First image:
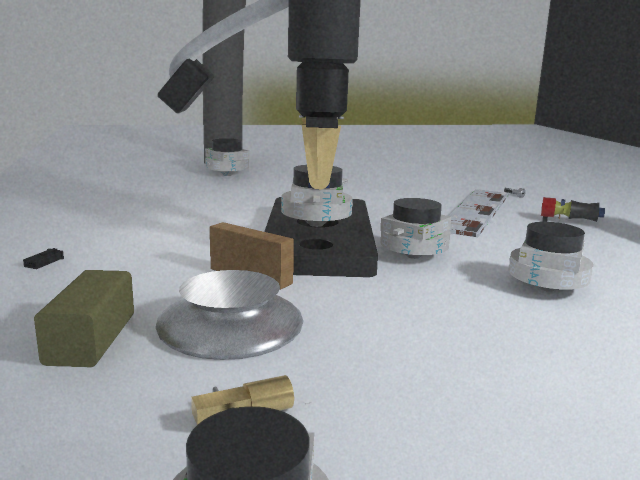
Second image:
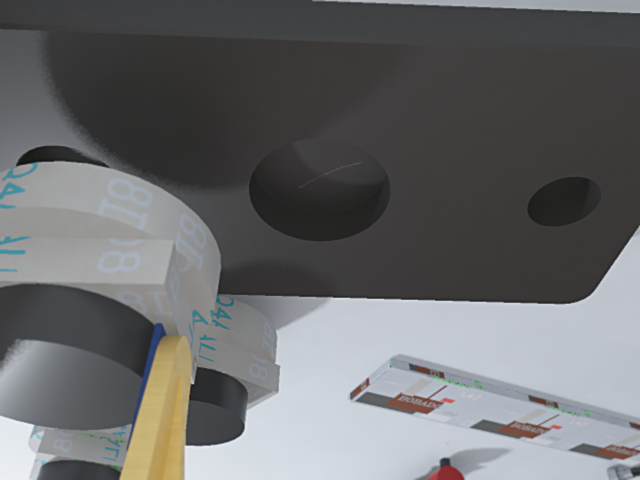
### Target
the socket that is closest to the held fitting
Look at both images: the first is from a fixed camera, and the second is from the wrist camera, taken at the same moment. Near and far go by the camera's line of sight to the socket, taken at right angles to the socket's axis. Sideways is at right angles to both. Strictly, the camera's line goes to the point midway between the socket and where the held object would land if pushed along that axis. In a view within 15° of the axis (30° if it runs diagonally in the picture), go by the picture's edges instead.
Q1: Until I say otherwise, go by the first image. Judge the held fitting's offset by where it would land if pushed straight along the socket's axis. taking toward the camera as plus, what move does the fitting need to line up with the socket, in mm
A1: +14.0 mm

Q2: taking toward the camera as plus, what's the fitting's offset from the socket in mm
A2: -14.0 mm
